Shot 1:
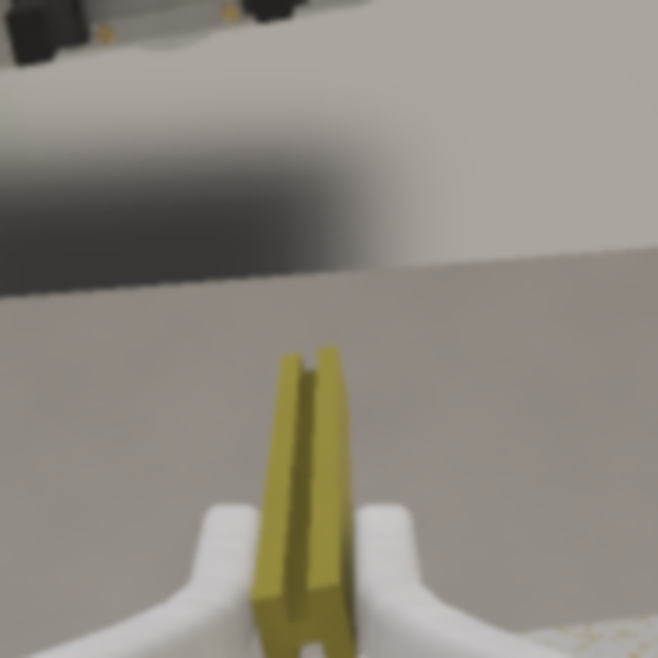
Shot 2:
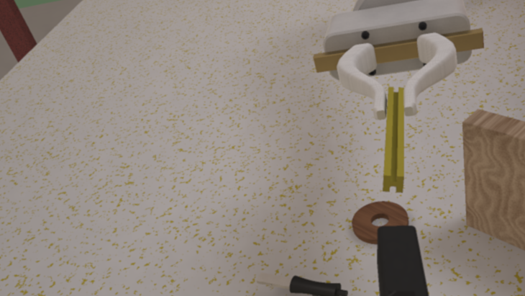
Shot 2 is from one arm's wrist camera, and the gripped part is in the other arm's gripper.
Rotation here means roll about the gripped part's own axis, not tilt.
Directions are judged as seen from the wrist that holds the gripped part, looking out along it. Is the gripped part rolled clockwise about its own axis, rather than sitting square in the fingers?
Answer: no
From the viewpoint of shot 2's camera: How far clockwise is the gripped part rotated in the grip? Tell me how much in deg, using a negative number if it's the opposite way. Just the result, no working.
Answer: 12
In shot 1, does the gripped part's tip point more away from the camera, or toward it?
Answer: away
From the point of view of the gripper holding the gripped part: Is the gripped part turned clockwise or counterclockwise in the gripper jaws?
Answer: counterclockwise
